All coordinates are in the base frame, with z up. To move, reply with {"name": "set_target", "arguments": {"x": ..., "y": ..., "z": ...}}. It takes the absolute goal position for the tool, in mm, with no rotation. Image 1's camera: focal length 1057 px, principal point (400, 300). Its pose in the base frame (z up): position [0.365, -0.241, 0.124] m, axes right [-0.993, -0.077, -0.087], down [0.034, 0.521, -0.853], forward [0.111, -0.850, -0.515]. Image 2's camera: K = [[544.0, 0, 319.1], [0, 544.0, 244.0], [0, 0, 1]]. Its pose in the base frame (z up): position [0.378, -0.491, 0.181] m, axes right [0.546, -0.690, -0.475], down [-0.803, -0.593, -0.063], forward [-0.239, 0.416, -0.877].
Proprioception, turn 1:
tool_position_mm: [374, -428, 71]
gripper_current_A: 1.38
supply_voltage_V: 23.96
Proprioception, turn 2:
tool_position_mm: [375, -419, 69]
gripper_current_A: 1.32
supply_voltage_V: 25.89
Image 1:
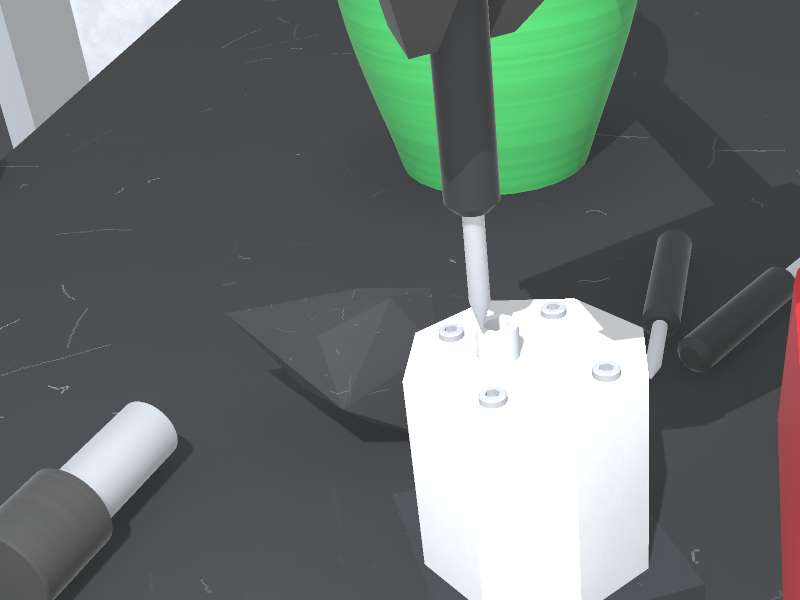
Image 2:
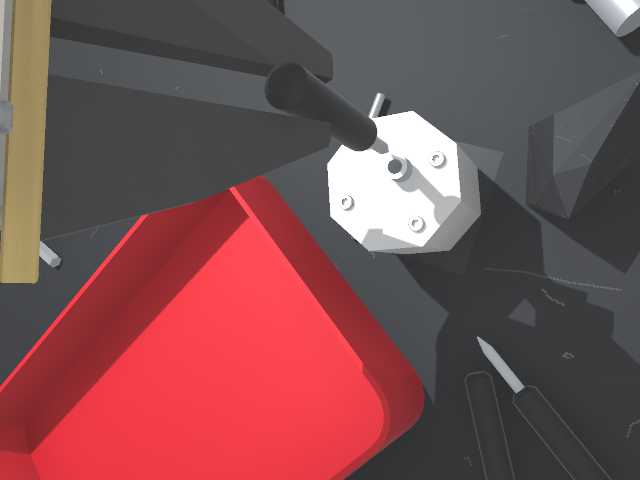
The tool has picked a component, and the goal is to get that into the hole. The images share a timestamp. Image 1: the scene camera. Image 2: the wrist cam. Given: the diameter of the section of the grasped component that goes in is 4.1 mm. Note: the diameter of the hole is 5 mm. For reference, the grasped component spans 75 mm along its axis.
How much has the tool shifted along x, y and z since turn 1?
[1, 9, -2]
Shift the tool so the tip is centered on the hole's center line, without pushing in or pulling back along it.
{"name": "set_target", "arguments": {"x": 372, "y": -423, "z": 69}}
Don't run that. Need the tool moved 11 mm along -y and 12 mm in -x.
{"name": "set_target", "arguments": {"x": 363, "y": -430, "z": 69}}
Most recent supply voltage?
25.89 V
